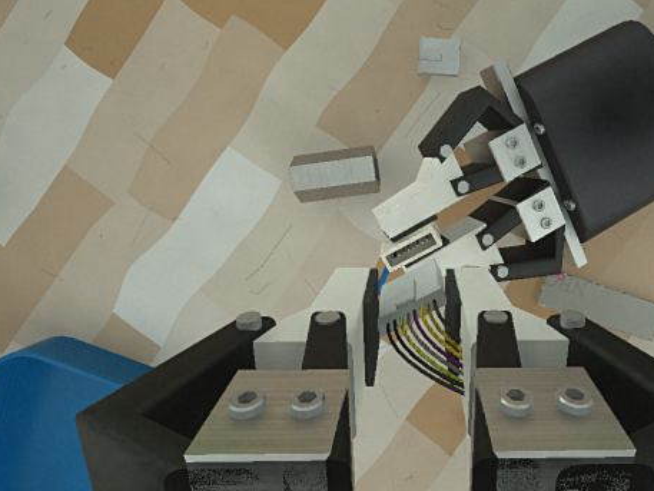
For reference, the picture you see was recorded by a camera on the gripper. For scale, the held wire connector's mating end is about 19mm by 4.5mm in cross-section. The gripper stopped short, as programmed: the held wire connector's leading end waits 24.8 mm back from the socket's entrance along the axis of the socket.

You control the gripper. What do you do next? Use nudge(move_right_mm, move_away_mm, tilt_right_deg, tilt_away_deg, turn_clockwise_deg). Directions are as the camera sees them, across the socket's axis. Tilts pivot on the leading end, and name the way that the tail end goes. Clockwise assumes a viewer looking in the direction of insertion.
nudge(-0.1, -0.1, 0, 0, 0)

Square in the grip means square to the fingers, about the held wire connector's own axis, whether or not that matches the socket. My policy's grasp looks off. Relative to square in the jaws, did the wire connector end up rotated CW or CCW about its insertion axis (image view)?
CCW
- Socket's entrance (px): (410, 250)
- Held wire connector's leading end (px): (411, 277)
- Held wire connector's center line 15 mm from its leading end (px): (411, 299)
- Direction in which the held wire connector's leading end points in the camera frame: [-0.01, -0.27, 0.96]
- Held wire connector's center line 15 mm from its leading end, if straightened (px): (411, 299)
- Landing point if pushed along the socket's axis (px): (411, 250)
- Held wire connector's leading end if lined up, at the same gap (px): (411, 277)
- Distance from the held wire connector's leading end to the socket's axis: 0 mm
